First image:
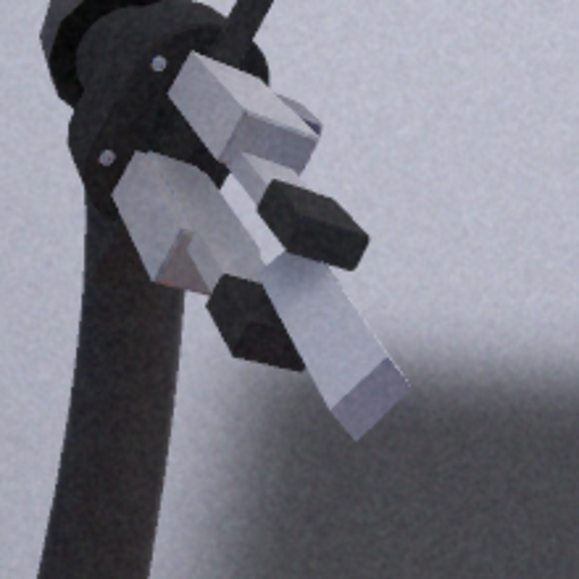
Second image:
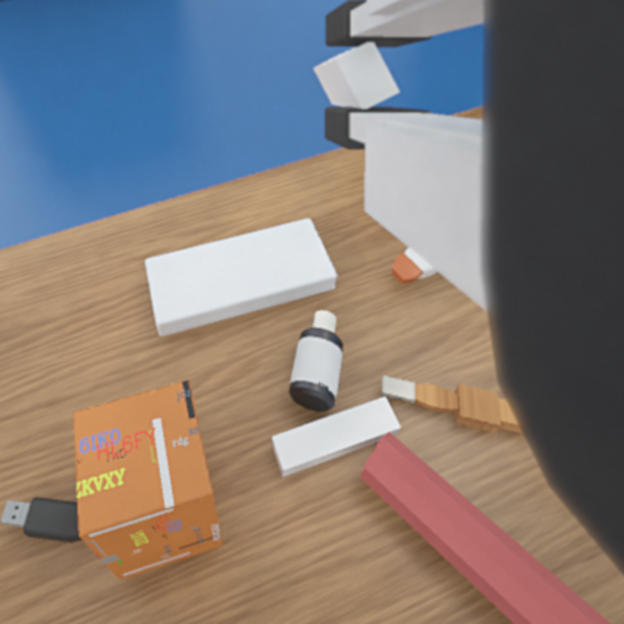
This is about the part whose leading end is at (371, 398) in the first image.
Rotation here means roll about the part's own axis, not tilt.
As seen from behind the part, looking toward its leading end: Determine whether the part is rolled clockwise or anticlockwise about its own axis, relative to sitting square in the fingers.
anticlockwise

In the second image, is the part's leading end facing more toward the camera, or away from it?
away
